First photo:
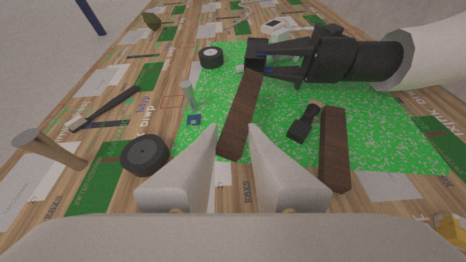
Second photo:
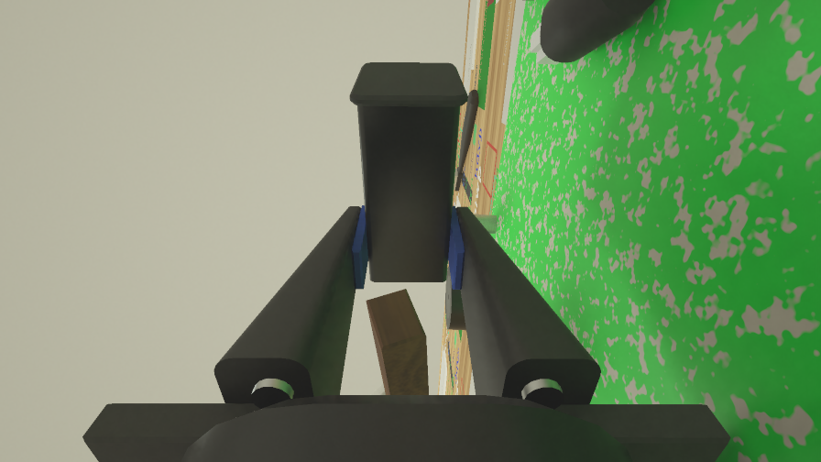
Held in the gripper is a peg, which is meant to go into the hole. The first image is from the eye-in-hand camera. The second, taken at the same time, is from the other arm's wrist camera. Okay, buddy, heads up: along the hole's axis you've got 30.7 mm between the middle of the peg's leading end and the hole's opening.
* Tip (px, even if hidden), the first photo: [252, 75]
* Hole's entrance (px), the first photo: [254, 65]
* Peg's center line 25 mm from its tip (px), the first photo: [248, 89]
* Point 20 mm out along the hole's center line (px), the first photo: [253, 74]
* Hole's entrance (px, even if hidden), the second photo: [408, 252]
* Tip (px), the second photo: [394, 316]
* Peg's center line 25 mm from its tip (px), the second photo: [399, 351]
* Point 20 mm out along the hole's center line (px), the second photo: [408, 296]
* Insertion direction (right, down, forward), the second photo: [0.01, -0.82, -0.58]
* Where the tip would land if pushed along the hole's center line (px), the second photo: [392, 251]
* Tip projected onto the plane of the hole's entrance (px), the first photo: [254, 62]
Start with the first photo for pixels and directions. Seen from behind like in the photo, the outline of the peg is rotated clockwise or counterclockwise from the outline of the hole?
clockwise
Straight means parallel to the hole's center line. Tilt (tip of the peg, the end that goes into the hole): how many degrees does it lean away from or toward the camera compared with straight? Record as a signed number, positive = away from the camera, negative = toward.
-4°
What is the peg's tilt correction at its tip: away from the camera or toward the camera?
The tip needs 4° away from the camera.
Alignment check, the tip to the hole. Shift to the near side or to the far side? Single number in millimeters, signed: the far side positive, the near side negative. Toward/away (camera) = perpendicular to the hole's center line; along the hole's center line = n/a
5.0
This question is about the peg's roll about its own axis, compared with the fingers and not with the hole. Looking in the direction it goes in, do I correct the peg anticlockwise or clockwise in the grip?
anticlockwise
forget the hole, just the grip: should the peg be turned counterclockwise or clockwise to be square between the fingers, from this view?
counterclockwise
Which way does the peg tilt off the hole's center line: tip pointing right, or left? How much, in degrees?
7° right
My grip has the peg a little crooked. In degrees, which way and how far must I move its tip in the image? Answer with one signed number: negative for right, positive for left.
7°
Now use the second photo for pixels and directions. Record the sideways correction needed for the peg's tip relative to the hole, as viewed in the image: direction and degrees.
Right, 4°
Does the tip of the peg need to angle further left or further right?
Further right
